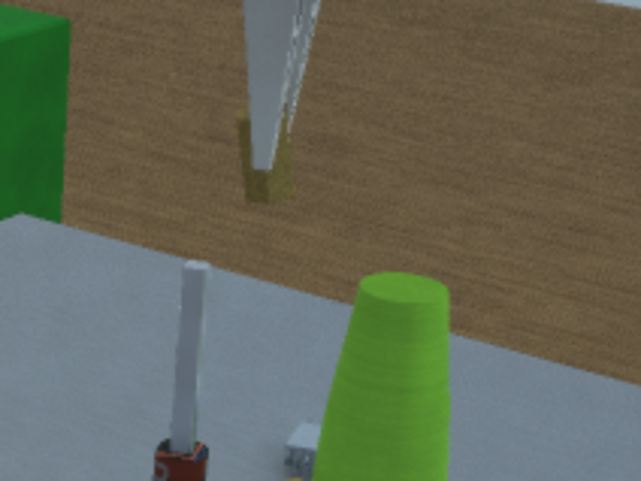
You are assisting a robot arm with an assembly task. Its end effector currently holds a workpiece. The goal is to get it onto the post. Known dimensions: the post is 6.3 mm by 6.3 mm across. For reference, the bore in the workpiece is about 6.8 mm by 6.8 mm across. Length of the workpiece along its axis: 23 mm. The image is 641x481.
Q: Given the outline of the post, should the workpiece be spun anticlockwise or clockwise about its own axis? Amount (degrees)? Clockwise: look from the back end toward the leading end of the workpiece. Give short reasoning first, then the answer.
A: Across its leading end, its midline runs from [245, 197] to [294, 192]
Matched to the post, that would run from [246, 195] to [294, 194]
So it's rolled about 12° anticlockwise
=> clockwise, 12 degrees

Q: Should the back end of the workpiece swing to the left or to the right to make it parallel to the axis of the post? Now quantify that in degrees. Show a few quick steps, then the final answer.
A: Leading end at [270, 195]
10 mm back along its center line: [266, 159]
If it were straight, that would be at [273, 158]
The difference has a component of 7.0 px to the left
At about 3.82 px/mm, that's 7.0 / 3.82 = 1.8 mm
Its back end leans asin(1.8 / 10) = 10° that way, so its leading end points to the right
=> right, 10 degrees

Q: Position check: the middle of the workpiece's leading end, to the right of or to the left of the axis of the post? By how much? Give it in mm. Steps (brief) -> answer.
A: Leading end at [270, 195], post at [197, 265]
Gap along the axis ≈ 24.8 mm
Pushed straight on, it lands at [261, 283]
Its miss has a component of 65.5 px to the right
Scale that way ≈ 3.67 px/mm
Offset = 65.5 / 3.67 = 17.8 mm
=> right, 17.8 mm

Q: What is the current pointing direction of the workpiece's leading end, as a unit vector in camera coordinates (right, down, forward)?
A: [0.16, 0.86, 0.49]

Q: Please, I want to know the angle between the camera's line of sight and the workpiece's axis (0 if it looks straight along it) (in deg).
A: 69 degrees

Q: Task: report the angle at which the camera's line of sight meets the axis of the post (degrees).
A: 71 degrees
